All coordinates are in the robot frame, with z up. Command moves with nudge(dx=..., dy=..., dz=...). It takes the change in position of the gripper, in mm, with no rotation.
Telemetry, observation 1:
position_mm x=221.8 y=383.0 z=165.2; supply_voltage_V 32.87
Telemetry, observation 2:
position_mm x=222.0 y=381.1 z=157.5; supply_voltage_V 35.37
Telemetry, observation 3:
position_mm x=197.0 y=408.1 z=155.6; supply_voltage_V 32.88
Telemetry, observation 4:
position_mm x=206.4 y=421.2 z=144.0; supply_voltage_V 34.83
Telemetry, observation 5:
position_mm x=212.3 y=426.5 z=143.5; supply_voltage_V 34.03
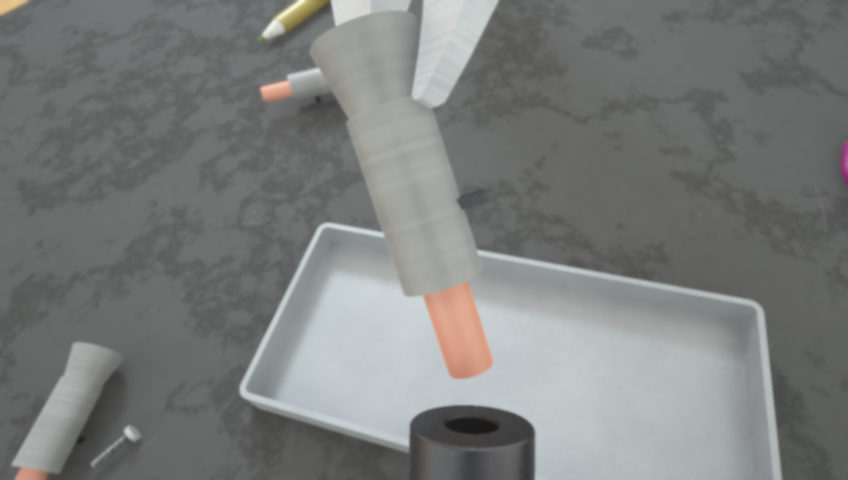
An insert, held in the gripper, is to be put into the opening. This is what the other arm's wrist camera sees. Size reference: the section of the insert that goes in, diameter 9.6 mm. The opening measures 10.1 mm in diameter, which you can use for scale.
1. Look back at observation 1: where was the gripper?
x=221.8 y=383.0 z=165.2
